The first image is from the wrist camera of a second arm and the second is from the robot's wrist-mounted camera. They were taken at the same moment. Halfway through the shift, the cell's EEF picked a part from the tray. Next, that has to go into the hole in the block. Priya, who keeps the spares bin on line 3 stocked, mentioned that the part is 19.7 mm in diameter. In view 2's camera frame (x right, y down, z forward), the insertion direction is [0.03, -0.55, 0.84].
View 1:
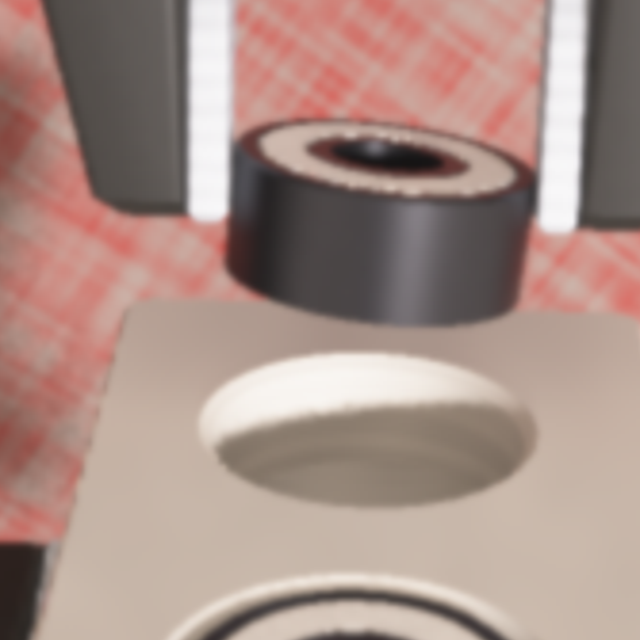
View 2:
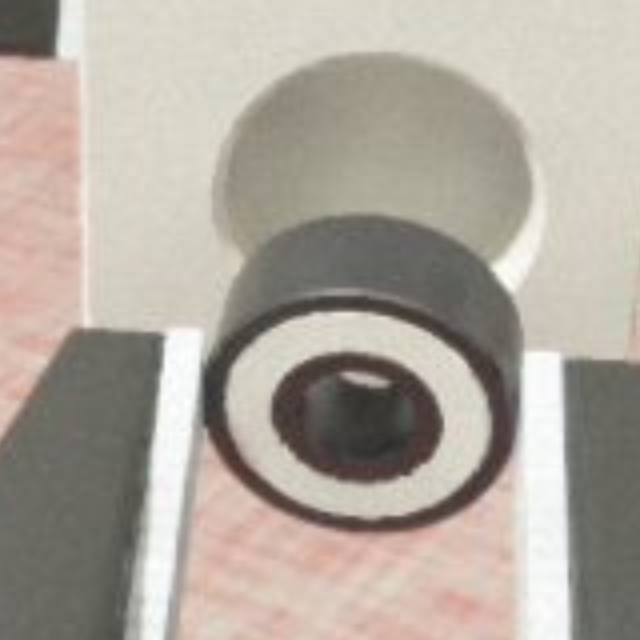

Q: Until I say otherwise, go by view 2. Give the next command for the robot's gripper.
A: Tilt the part's rear end 5.1° right and 6.1° towards the camera, pivoting on its leading end. Move the part 5 mm towards the camera. Then slide it straight in.
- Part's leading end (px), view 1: (372, 277)
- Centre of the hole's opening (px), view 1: (368, 426)
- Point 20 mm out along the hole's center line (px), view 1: (378, 131)
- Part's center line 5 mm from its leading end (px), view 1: (381, 203)
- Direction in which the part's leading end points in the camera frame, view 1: [-0.11, 0.89, 0.45]
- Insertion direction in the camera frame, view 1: [-0.02, 0.84, 0.54]
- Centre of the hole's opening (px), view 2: (378, 205)
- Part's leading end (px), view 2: (372, 340)
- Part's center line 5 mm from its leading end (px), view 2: (362, 388)
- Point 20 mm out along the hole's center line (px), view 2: (370, 367)
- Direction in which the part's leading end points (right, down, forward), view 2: [0.12, -0.63, 0.77]
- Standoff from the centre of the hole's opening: 8 mm
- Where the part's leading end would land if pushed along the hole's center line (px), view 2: (375, 276)
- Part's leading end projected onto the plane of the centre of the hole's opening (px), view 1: (368, 389)
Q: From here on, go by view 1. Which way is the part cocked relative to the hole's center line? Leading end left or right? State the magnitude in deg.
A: 5.1° left
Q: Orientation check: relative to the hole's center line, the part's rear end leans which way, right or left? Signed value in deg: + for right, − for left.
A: +5.1
